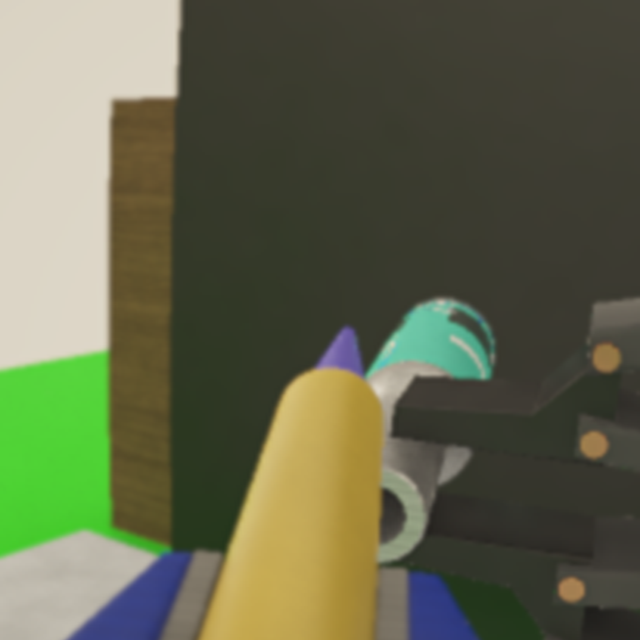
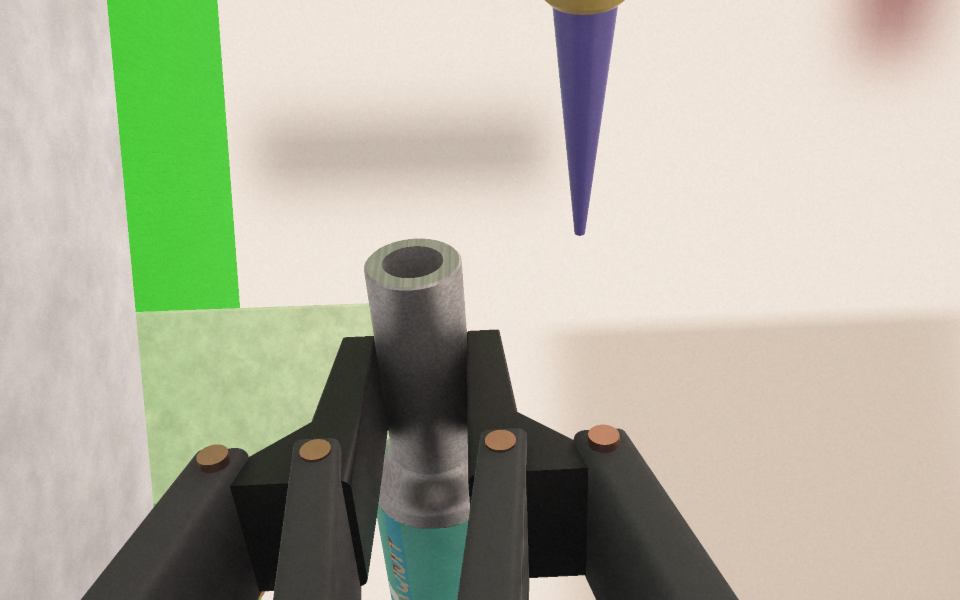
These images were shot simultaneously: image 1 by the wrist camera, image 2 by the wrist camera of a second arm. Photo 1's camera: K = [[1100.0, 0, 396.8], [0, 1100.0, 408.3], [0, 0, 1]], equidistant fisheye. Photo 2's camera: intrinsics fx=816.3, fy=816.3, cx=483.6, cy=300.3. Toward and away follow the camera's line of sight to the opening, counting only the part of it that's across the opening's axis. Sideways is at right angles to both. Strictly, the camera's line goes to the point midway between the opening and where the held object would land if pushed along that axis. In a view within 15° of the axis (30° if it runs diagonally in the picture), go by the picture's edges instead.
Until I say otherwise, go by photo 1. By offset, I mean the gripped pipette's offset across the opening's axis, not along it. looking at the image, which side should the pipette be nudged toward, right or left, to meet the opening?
right
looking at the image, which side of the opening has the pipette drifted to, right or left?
left
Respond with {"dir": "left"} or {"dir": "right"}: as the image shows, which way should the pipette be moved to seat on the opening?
{"dir": "right"}
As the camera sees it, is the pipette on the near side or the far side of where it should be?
the near side
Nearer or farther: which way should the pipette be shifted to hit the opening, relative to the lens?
Farther
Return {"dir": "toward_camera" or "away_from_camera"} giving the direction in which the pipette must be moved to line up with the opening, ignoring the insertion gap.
{"dir": "away_from_camera"}
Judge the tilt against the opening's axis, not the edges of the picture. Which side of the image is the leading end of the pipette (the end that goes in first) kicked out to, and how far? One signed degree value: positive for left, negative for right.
7°
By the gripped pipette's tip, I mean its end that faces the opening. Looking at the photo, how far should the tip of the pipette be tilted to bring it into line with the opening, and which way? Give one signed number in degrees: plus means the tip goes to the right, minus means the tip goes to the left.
7°
